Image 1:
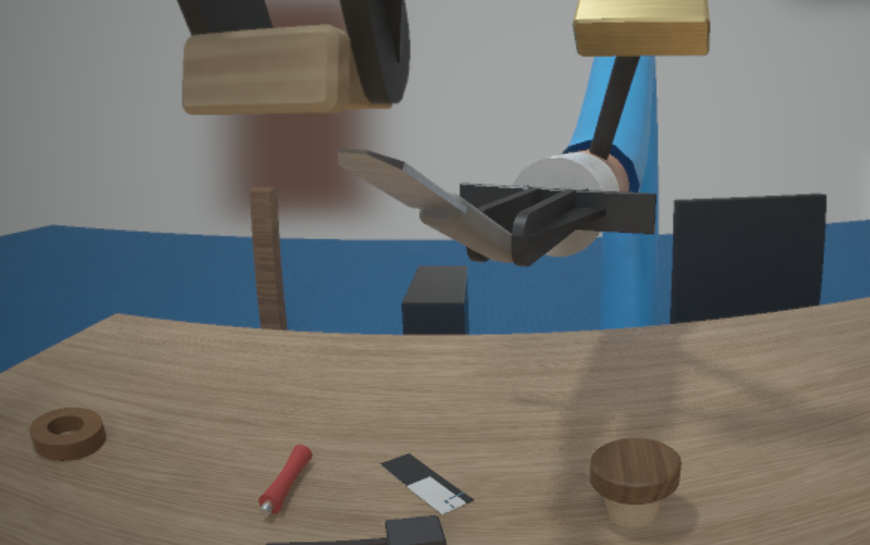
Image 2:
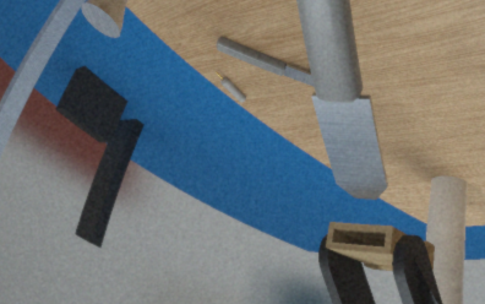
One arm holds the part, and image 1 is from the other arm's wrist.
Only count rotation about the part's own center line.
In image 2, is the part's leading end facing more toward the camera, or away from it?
away
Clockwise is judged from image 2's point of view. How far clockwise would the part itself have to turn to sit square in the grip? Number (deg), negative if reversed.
1.3
